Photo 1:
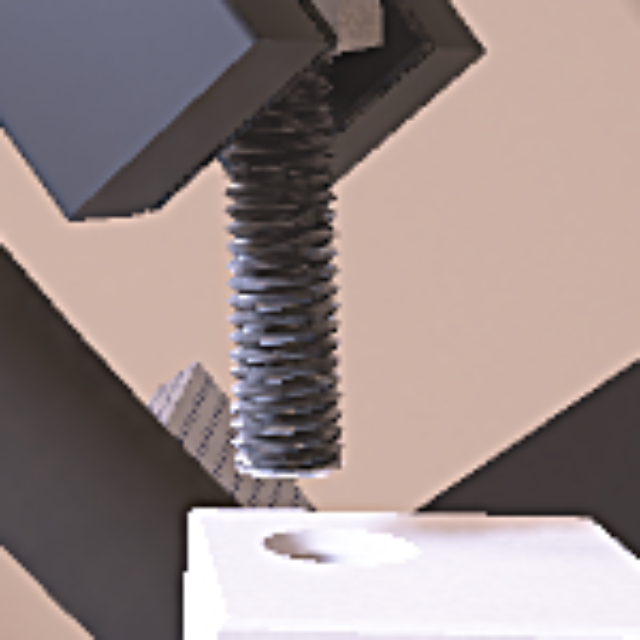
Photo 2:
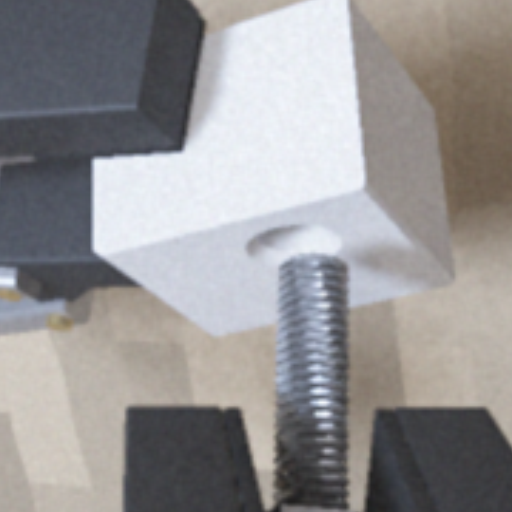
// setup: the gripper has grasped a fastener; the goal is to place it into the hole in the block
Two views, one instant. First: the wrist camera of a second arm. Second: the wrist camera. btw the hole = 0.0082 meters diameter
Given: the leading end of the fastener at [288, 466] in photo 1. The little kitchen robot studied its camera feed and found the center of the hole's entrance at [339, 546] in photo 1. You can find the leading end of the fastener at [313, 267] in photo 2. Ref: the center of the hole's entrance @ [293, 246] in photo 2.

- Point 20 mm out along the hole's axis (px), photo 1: [353, 261]
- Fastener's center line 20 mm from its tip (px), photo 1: [280, 187]
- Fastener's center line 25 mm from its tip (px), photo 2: [311, 485]
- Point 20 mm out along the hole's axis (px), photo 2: [305, 411]
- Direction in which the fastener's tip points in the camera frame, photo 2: [0.09, -0.89, 0.45]
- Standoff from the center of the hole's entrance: 4.9 mm
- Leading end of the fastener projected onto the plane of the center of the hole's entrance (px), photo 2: [310, 227]
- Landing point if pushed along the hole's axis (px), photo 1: [285, 534]
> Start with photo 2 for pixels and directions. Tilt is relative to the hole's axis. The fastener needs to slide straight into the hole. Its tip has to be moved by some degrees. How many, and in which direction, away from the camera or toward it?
2.9 degrees, toward the camera.
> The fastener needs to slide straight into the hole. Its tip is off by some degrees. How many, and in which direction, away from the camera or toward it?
2.9 degrees, away from the camera.
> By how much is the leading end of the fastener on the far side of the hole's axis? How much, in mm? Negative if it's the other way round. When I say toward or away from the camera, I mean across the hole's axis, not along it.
-4.5
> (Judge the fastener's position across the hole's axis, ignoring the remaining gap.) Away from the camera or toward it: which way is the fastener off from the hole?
toward
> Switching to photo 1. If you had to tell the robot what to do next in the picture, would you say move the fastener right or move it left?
I'd say move it right.
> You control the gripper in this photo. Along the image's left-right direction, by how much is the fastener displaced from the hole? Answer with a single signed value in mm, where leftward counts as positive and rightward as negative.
+3.9 mm
